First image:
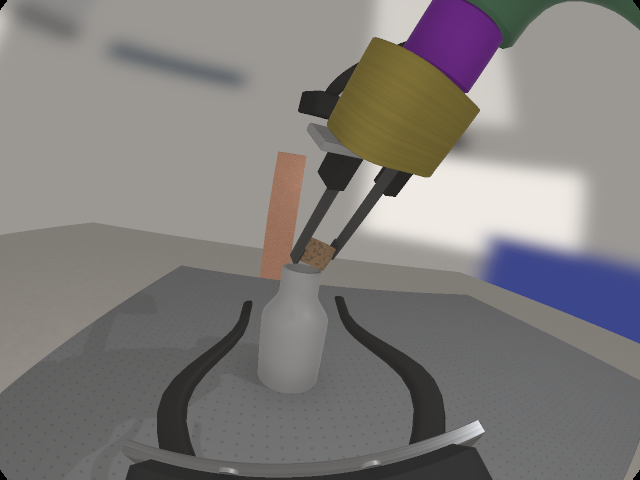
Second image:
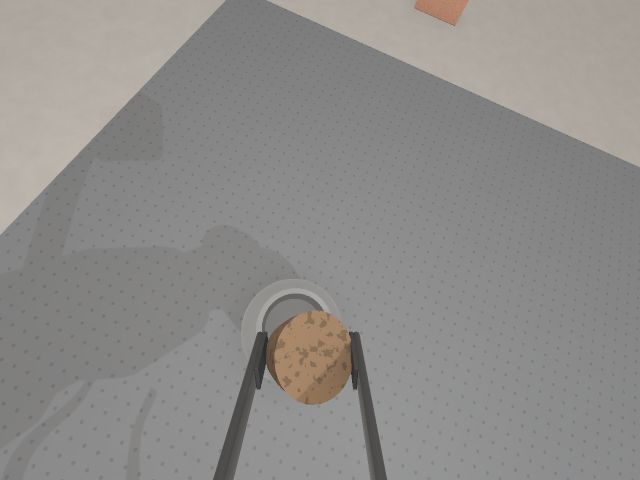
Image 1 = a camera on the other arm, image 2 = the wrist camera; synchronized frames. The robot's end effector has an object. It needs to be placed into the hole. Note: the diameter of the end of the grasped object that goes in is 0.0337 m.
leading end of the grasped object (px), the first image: (309, 264)
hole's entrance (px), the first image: (302, 268)
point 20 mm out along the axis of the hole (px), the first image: (304, 248)
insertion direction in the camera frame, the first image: [-0.15, 0.98, 0.10]
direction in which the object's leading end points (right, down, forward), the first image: [-0.41, 0.91, -0.09]
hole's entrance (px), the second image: (295, 326)
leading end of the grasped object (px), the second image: (295, 352)
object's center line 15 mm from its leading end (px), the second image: (307, 353)
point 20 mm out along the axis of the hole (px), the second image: (296, 325)
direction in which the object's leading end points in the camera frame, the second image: [-0.44, 0.29, 0.85]
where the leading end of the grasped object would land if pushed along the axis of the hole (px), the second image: (295, 351)
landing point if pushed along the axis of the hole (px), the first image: (308, 271)
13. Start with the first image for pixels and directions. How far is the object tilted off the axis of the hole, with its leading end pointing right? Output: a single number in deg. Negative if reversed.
-16.1
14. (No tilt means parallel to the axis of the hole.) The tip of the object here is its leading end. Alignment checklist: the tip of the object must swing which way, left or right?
right
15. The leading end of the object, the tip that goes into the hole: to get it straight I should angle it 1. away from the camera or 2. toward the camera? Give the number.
1
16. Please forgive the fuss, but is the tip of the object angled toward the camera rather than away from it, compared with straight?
Yes
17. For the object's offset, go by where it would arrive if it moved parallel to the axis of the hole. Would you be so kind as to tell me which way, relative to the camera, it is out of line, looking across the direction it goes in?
Toward the camera
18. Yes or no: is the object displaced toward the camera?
Yes
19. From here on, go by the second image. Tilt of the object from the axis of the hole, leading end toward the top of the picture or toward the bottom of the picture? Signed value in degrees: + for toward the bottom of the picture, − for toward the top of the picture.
0.0
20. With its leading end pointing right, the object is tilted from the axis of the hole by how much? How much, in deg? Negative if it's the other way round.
-19.1
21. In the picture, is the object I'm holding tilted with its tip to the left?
Yes
